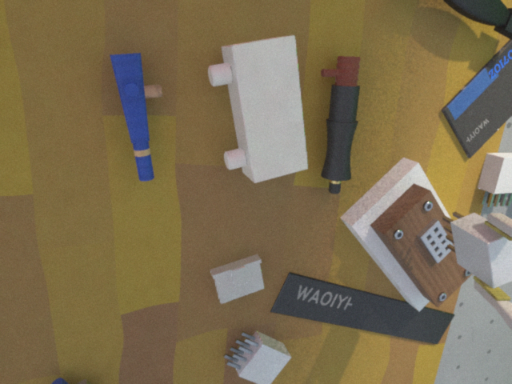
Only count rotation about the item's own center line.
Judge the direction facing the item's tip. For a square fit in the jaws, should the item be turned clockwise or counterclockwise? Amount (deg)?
counterclockwise, 19.0 degrees
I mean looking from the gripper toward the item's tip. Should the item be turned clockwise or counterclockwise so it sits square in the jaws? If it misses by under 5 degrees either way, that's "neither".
clockwise
